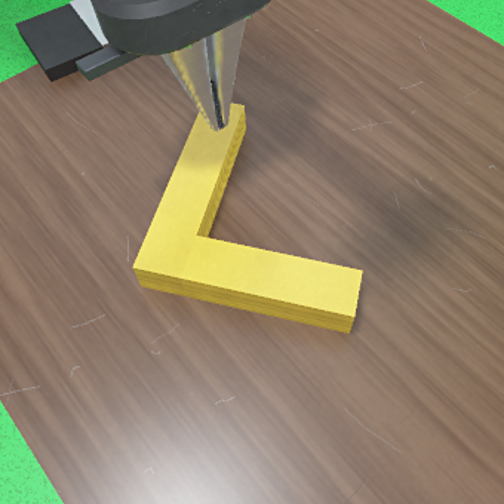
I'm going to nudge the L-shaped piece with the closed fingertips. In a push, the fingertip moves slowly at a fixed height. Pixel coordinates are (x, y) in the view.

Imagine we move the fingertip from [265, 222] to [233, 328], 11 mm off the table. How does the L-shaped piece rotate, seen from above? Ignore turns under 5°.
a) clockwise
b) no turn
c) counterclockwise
a
